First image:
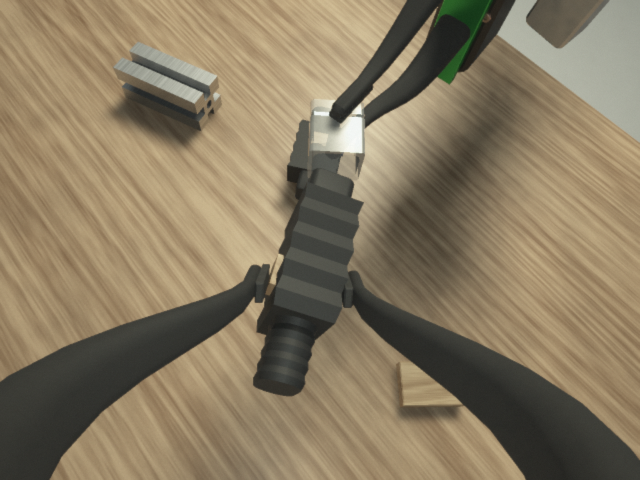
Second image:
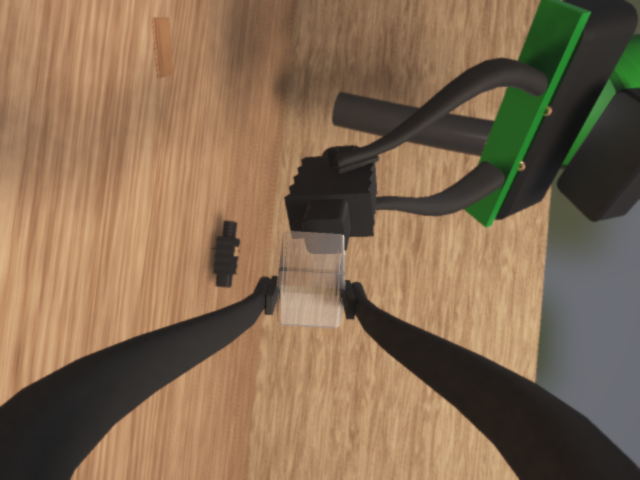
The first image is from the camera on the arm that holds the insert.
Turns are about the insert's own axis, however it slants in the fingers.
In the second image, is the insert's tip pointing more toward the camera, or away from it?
toward
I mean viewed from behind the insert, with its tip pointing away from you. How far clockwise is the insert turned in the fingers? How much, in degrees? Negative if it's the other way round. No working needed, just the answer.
+13
